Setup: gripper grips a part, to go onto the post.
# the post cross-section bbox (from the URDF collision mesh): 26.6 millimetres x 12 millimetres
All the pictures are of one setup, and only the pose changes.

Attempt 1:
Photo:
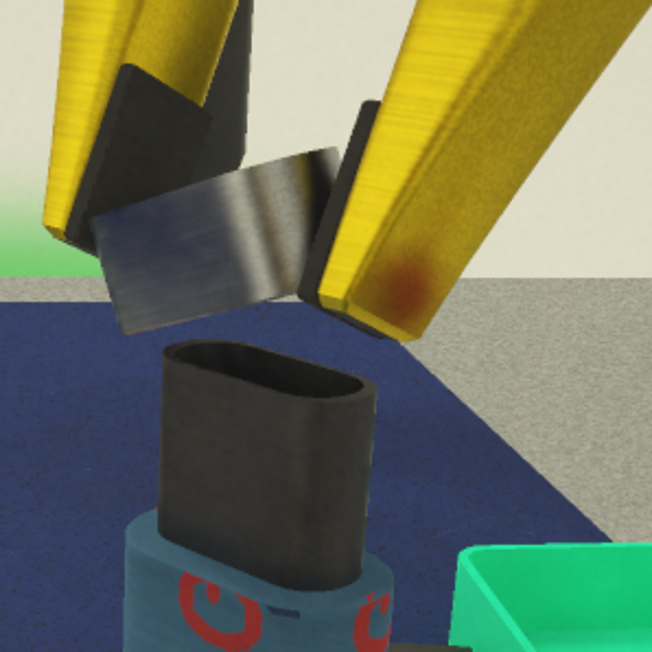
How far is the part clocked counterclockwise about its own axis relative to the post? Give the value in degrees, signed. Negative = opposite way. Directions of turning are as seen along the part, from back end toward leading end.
0
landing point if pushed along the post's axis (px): (238, 360)
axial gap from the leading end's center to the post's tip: 6.3 mm

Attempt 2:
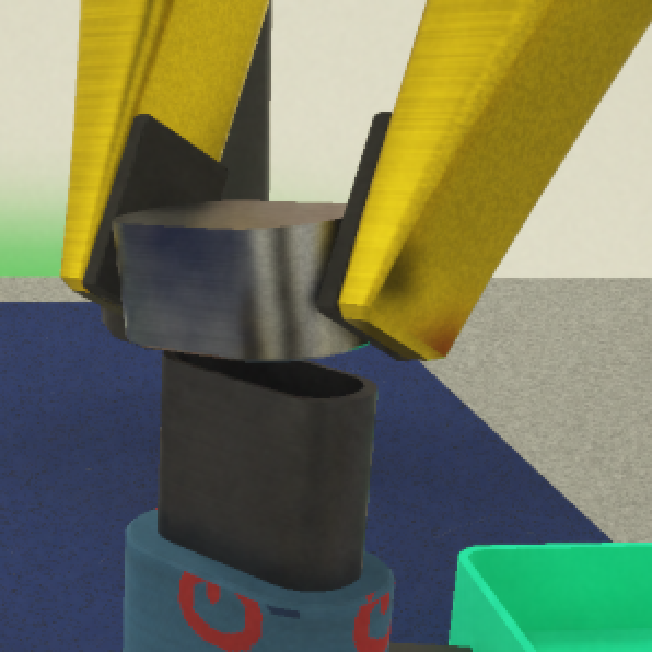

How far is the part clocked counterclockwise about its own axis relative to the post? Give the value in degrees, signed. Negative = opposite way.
-6
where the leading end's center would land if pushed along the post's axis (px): (246, 371)
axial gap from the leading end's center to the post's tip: 3.7 mm

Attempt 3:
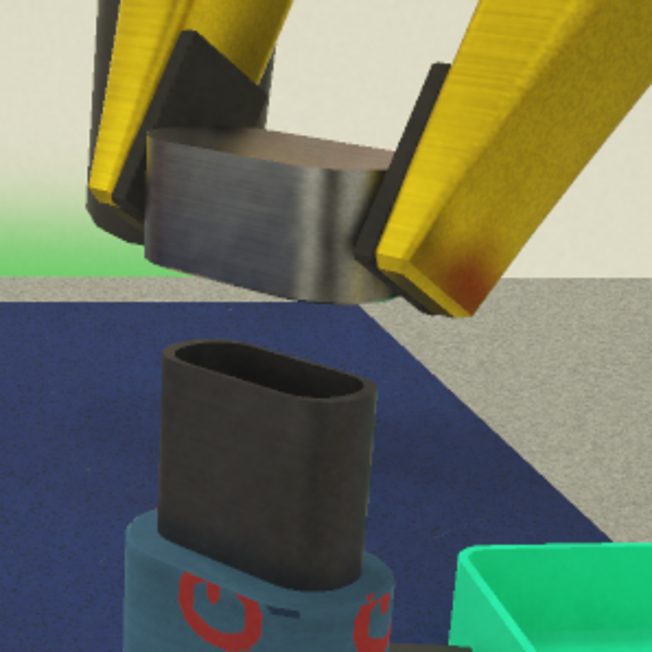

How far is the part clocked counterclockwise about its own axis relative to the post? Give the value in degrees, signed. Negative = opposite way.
0
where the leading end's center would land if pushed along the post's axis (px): (267, 368)
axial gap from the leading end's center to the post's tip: 10.6 mm

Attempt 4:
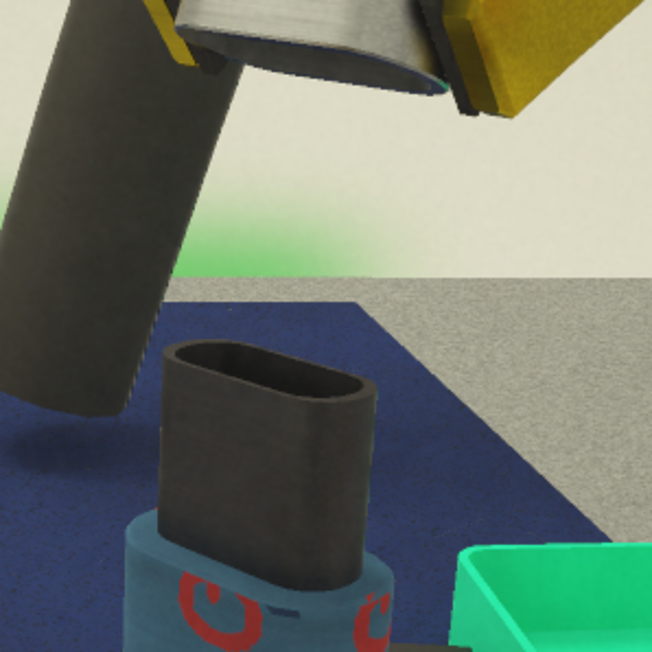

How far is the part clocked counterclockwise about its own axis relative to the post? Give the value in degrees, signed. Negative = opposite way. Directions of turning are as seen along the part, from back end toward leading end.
3
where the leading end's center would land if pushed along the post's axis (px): (288, 364)
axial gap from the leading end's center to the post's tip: 32.0 mm

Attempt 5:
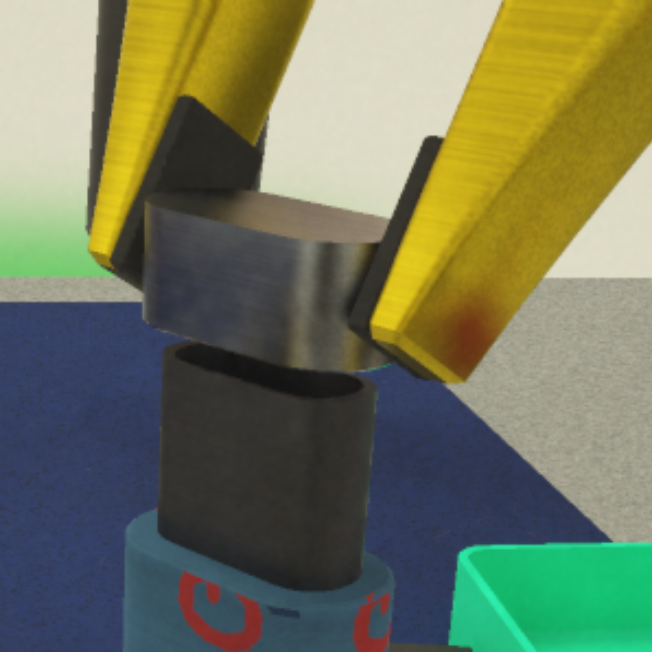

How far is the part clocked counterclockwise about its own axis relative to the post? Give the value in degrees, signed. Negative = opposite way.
0
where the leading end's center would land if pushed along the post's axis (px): (267, 368)
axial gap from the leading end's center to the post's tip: 3.7 mm
